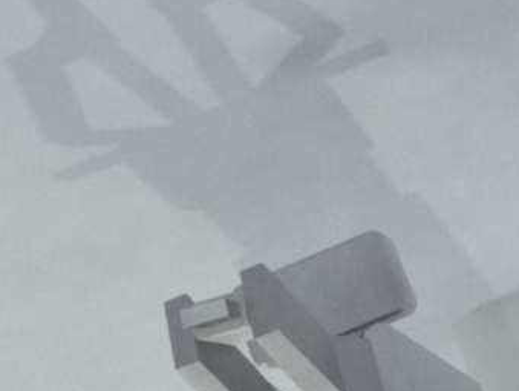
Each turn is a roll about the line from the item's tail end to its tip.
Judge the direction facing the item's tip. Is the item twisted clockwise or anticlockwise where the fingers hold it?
Clockwise
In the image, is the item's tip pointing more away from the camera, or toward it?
Toward
